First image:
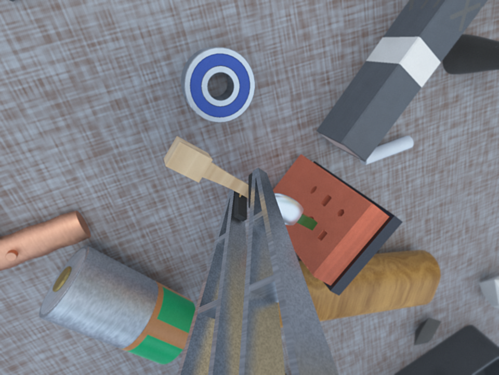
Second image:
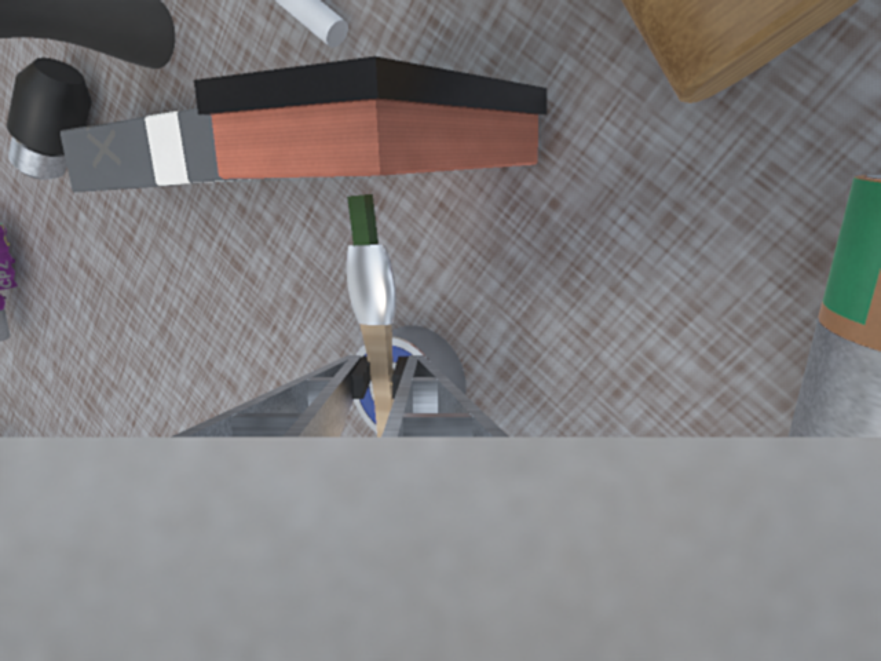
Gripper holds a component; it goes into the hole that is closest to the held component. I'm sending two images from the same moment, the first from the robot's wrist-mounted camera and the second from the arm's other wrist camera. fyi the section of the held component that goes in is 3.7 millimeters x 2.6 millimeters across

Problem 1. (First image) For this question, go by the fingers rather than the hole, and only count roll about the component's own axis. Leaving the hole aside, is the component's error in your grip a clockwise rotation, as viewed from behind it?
No
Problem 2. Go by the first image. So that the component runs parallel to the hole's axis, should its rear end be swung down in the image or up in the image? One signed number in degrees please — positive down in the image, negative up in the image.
-4
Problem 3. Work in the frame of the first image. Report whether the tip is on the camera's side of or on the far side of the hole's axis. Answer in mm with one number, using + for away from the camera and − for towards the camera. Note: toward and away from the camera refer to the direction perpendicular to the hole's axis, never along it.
+3
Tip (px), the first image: (313, 225)
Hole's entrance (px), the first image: (322, 235)
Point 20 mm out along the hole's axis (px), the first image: (286, 212)
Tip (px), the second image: (359, 195)
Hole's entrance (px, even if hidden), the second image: (350, 174)
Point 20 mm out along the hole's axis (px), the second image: (358, 291)
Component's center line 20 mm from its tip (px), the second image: (373, 307)
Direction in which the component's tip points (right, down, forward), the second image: [-0.10, -0.97, -0.23]
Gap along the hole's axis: 4 mm
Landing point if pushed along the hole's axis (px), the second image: (358, 173)
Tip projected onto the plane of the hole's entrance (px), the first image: (319, 229)
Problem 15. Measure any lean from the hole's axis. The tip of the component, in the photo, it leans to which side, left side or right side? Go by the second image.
left
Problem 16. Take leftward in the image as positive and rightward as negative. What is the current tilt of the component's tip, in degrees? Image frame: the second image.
3°
